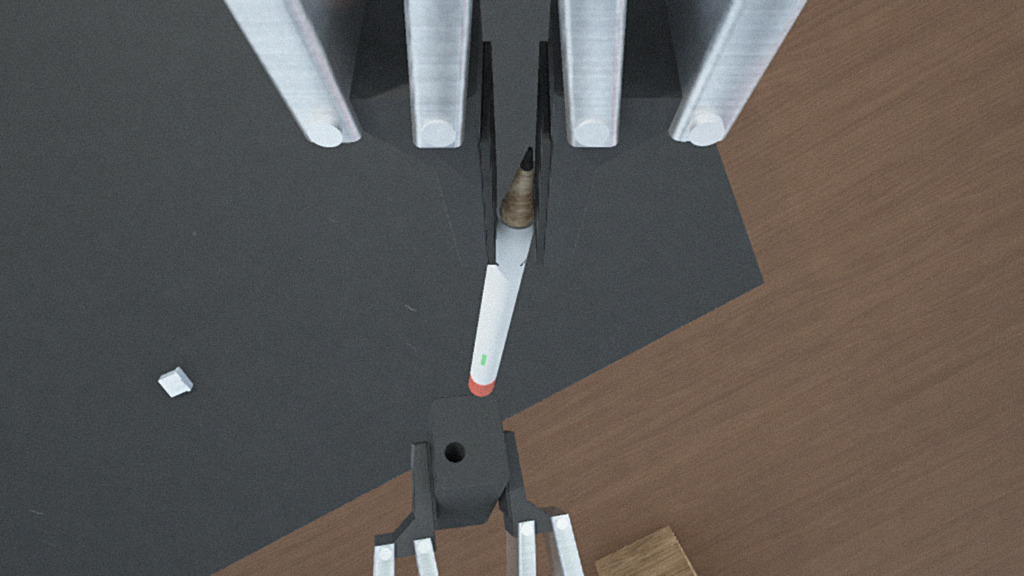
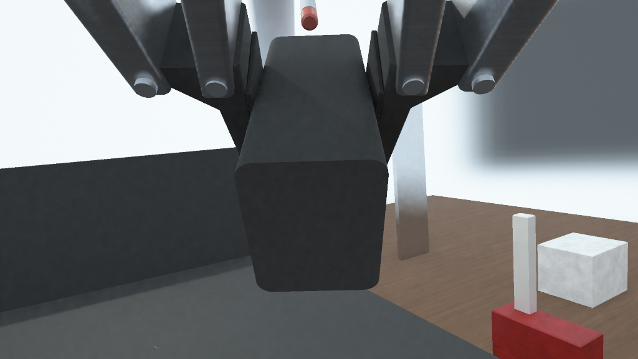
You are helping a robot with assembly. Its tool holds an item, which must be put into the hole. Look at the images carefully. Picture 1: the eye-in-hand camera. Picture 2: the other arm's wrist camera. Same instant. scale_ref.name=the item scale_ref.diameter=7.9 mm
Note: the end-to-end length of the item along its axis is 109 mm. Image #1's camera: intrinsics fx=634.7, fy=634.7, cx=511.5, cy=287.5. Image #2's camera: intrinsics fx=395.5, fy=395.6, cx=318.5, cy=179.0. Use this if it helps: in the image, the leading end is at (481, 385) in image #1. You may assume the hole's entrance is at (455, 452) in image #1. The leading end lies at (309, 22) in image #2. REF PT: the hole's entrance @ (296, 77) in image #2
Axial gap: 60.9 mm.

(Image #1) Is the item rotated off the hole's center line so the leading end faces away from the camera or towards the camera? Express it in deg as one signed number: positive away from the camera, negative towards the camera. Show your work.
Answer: Leading end at (481, 385)
50 mm back along its center line: (496, 312)
If it were straight, that would be at (504, 302)
The difference has a component of 11.6 px towards the camera
At about 3.39 px/mm, that's 11.6 / 3.39 = 3.4 mm
Its back end leans asin(3.4 / 50) = 4° that way, so its leading end points away from the camera
Answer: 4
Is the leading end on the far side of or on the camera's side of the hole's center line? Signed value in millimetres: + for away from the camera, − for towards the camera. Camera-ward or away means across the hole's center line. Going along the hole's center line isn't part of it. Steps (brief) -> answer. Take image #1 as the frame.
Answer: Image #1: leading end at (481, 385), hole at (455, 452)
Image #2: leading end at (309, 22), hole at (296, 77)
Let g be the gap along the axis, d the offset away from image #1's camera, and s the offset to the right in image #1
s ≈ 2.9 mm
In image #1 it looks 21.6 mm out along the axis: 0.33 g + 0.94 d - 0.02 s = 21.6
In image #2 it looks 24.8 mm out along the axis: 0.41 g - 0.79 d + 0.46 s = 24.8
Solving: g = 60.6 mm, d = 1.8 mm
Answer: 1.8
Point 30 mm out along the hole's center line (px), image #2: (300, 45)
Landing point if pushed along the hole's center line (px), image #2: (306, 78)
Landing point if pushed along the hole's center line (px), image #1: (463, 450)
